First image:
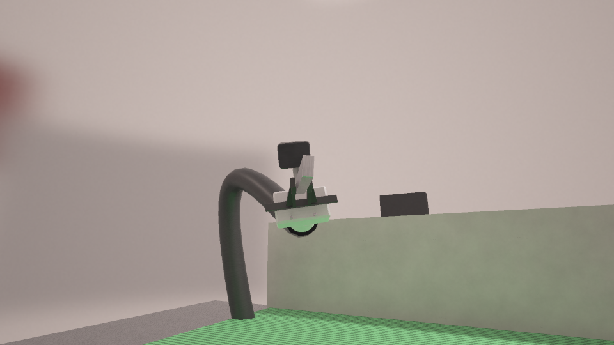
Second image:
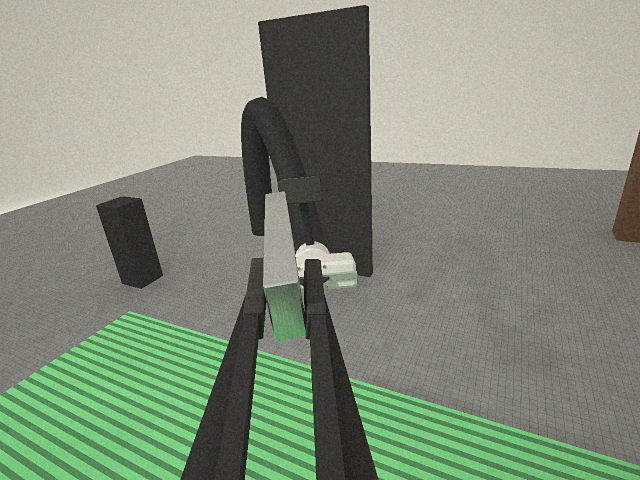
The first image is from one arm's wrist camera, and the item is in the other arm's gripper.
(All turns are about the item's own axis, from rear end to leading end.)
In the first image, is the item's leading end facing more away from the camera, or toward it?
toward
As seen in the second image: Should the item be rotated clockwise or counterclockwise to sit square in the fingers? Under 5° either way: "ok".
clockwise
